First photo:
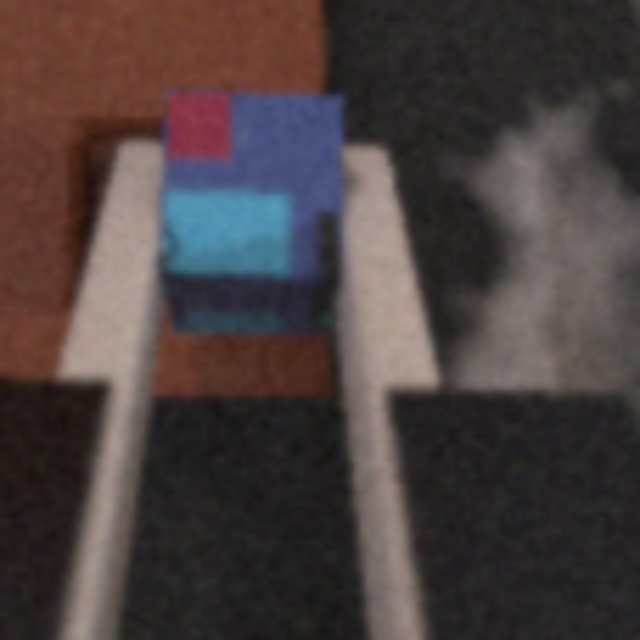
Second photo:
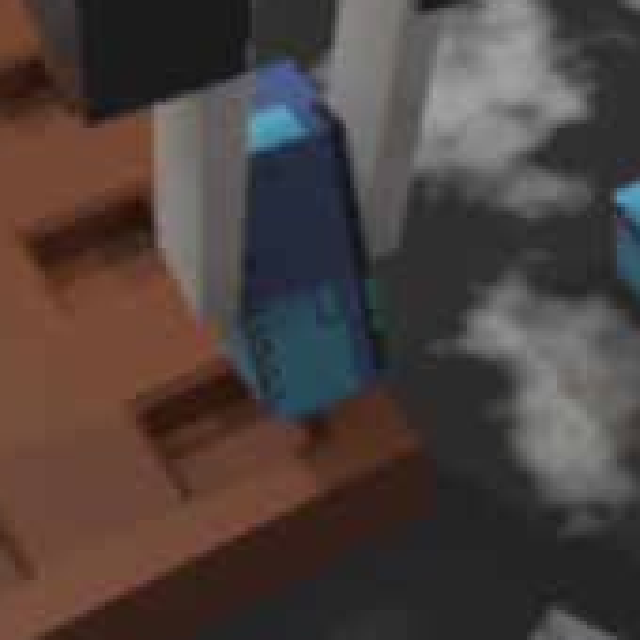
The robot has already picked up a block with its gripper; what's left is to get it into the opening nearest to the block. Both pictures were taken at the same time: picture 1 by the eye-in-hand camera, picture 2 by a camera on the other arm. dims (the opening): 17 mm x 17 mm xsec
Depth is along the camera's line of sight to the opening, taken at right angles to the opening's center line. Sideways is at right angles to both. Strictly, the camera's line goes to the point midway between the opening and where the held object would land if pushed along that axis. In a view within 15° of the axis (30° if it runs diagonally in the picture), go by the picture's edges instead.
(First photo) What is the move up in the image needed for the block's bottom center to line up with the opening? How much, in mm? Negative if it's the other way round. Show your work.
Bottom at (251, 256), opening at (158, 211)
Gap along the axis ≈ 6.7 mm
Pushed straight in, it lands at (253, 261)
Its miss has a component of 50.7 px down in the image
Scale that way ≈ 9.94 px/mm
Offset = 50.7 / 9.94 = 5.1 mm
So: 5.1

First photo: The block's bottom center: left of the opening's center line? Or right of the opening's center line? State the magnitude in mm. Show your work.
Bottom at (251, 256), opening at (158, 211)
Gap along the axis ≈ 6.7 mm
Pushed straight in, it lands at (253, 261)
Its miss has a component of 95.8 px right
Scale that way ≈ 9.49 px/mm
Offset = 95.8 / 9.49 = 10.1 mm
So: 10.1 mm right

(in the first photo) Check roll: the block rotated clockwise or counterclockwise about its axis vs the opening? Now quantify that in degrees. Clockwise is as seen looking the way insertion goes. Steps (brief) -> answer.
Across its bottom, its midline runs from (177, 254) to (324, 258)
Matched to the opening, that would run from (177, 256) to (324, 256)
So it's rolled about 1° clockwise
So: 1° clockwise

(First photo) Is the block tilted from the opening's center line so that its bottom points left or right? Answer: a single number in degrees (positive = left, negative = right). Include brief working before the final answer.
Bottom at (251, 256)
30 mm back along its center line: (252, 202)
If it were straight, that would be at (234, 227)
The difference has a component of 17.2 px right
At about 11.61 px/mm, that's 17.2 / 11.61 = 1.5 mm
Its tail end leans asin(1.5 / 30) = 3° that way, so its bottom points left
So: 3

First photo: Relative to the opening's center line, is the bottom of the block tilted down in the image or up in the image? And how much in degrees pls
4° down

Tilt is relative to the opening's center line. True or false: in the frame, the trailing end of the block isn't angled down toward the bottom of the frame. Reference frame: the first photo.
True
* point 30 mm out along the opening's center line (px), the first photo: (127, 176)
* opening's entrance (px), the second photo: (226, 416)
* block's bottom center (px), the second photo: (309, 369)
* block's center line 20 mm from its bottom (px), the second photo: (281, 242)
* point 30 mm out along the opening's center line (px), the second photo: (171, 242)
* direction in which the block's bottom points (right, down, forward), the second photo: [-0.01, 0.74, 0.67]
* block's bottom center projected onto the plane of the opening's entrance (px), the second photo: (319, 405)
